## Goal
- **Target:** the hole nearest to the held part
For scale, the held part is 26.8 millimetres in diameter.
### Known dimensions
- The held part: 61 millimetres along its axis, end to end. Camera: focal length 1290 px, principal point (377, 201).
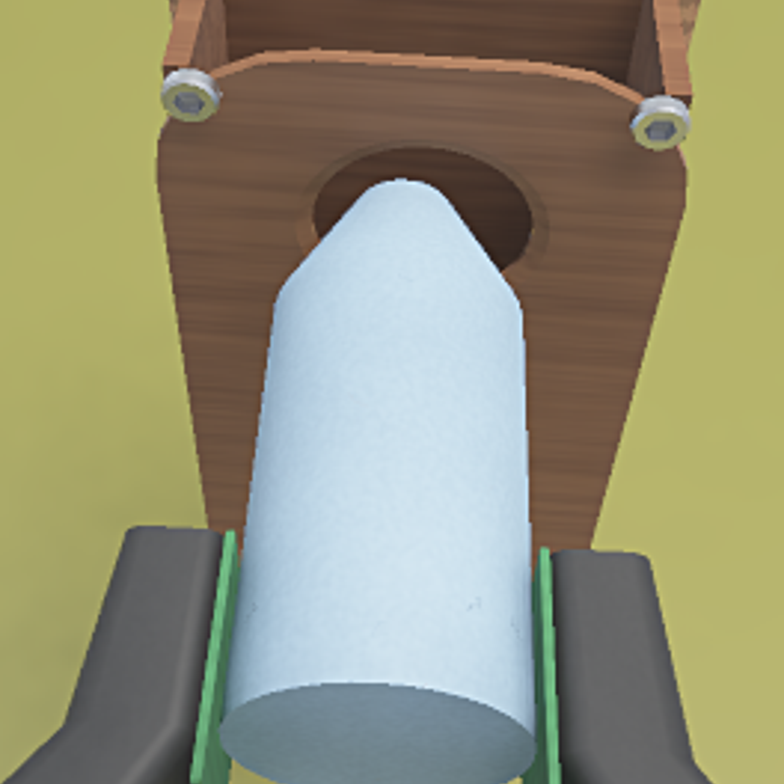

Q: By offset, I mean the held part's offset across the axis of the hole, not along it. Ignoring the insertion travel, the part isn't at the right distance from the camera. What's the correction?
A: Move it farther from the camera.
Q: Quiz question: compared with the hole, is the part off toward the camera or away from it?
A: Toward it
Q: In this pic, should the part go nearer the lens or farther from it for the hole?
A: Farther
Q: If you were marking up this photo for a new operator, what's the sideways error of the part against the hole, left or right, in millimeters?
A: Left, 2.3 mm
